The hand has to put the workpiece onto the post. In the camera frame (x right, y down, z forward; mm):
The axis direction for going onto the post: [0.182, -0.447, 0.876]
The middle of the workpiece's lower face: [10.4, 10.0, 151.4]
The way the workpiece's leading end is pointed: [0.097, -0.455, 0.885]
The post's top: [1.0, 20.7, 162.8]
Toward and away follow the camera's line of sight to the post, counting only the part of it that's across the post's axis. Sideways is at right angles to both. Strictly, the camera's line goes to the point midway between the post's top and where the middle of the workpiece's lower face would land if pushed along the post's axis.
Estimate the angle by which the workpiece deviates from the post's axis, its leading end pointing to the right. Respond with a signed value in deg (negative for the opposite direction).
-5
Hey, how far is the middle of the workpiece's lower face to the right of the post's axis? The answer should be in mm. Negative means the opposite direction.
6.8
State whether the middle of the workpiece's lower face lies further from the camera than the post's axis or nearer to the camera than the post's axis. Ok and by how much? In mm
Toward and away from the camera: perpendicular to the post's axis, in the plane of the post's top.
16.6 mm nearer
